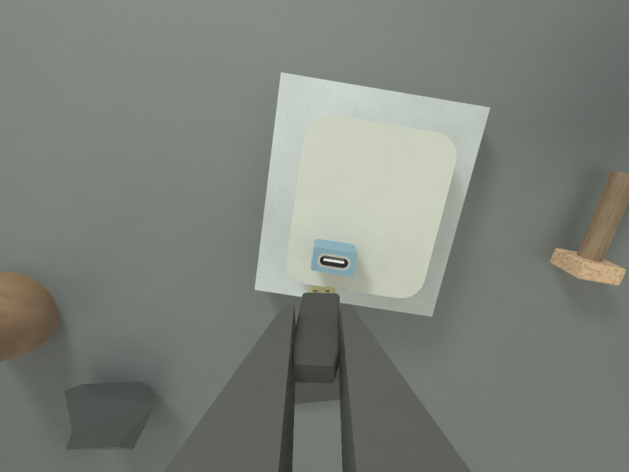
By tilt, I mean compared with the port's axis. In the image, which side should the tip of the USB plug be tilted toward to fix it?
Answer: Left
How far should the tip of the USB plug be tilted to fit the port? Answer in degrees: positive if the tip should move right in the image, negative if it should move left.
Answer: -3°
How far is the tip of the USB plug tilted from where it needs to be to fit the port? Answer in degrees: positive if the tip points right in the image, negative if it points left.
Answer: +3°
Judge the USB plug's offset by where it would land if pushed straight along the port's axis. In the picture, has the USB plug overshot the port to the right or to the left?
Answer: It has overshot to the left.
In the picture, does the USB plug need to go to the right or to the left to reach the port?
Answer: It needs to go to the right.
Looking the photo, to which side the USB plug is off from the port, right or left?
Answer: Left
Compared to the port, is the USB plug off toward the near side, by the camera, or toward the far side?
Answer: Toward the far side, 7 mm.
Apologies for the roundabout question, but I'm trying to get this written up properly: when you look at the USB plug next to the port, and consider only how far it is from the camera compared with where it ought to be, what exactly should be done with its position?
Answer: Move it closer to the camera
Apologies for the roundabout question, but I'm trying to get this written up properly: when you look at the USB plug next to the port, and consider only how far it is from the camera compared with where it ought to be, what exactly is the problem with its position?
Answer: It's too far from the camera
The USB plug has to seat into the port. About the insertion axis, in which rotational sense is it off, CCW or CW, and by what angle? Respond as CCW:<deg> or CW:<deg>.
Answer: CCW:9
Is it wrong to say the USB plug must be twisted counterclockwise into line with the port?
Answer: Yes
